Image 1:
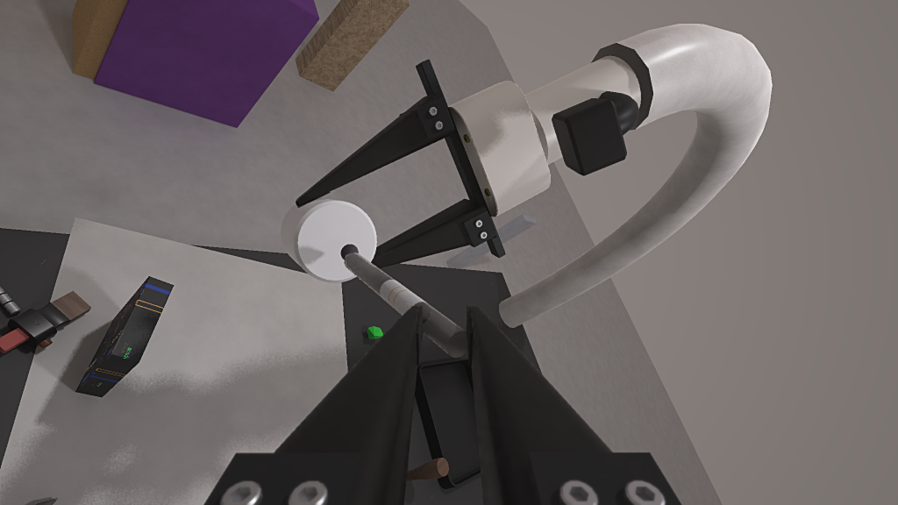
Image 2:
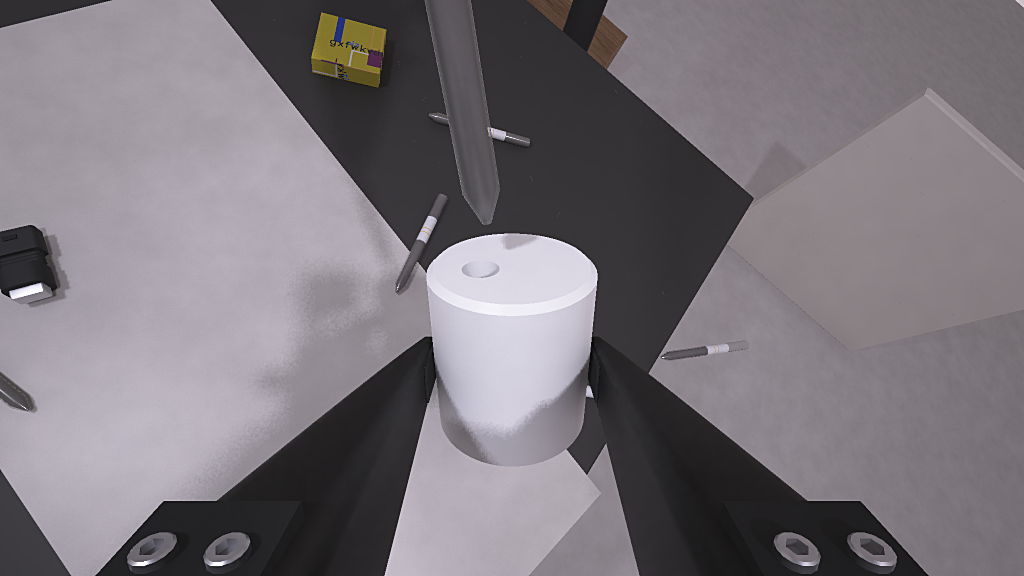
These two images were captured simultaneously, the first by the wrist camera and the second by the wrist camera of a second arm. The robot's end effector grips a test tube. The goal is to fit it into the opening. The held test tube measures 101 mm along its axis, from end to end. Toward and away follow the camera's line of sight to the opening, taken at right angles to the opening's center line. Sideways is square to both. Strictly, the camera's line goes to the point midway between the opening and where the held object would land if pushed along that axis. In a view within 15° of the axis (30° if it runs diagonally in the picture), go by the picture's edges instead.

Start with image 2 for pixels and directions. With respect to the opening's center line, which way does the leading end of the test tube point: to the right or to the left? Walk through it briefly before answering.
Leading end at [486, 223]
30 mm back along its center line: [463, 92]
If it were straight, that would be at [483, 90]
The difference has a component of 19.5 px to the left
At about 4.71 px/mm, that's 19.5 / 4.71 = 4.1 mm
Its tail end leans asin(4.1 / 30) = 8° that way, so its leading end points to the right
So: Right
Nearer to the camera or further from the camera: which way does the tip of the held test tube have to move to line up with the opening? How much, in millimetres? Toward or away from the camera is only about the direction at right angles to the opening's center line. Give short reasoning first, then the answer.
Image 2: leading end at [486, 223], opening at [480, 269]
Image 1: leading end at [347, 256], opening at [349, 252]
Let g be the gap along the axis, d the offset away from image 2's camera, and s the offset to the right in image 2
s ≈ 1.9 mm
In image 2 it looks 11.1 mm out along the axis: 0.89 g + 0.45 d = 11.1
In image 1 it looks 2.2 mm across the axis (down is positive): 0.87 d - 0.48 s = 2.2
Solving: g = 10.7 mm, d = 3.6 mm
So: 3.6 mm nearer
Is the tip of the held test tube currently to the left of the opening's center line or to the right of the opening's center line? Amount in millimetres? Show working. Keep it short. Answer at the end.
Leading end at [486, 223], opening at [480, 269]
Gap along the axis ≈ 10.6 mm
Pushed straight in, it lands at [487, 262]
Its miss has a component of 7.5 px to the right
Scale that way ≈ 4.0 px/mm
Offset = 7.5 / 4.0 = 1.9 mm
So: 1.9 mm right
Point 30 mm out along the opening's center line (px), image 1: [367, 262]
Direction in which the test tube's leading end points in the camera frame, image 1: [-0.53, -0.26, 0.81]
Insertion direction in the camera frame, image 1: [-0.48, -0.14, 0.86]
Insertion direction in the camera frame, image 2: [0.00, 0.87, 0.49]
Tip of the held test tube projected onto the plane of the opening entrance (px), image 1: [342, 253]
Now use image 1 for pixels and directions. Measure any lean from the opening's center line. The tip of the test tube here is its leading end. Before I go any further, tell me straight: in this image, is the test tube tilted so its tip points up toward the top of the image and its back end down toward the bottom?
Yes
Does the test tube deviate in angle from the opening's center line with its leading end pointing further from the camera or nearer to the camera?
Nearer
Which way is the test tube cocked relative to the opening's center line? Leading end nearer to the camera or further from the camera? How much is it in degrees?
7° nearer
